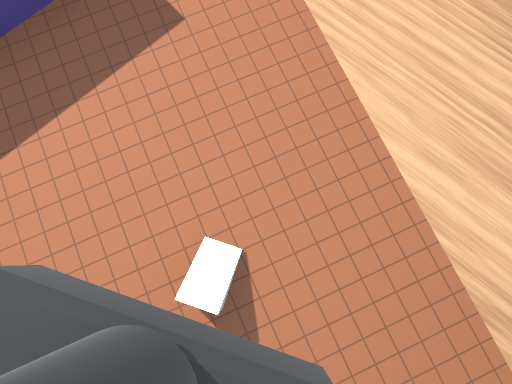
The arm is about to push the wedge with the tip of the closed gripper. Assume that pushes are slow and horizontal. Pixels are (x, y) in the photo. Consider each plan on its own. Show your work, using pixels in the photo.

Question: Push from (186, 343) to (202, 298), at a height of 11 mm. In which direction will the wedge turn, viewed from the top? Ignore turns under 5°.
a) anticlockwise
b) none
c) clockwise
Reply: Center of mass: (209, 280)
The line of the push goes through the center of mass.
That leaves almost no lever to turn it.
Answer: b

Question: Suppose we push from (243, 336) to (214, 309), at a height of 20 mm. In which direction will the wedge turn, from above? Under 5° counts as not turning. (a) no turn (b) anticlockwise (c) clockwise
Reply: Center of mass: (209, 280)
Looking along the push, its line passes 8 mm left of the center of mass.
Pushing on the left turns it clockwise.
Answer: c

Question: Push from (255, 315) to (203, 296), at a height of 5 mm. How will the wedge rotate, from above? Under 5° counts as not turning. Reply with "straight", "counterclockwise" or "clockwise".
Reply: Center of mass: (209, 280)
Looking along the push, its line passes 10 mm left of the center of mass.
Pushing on the left turns it clockwise.
Answer: clockwise
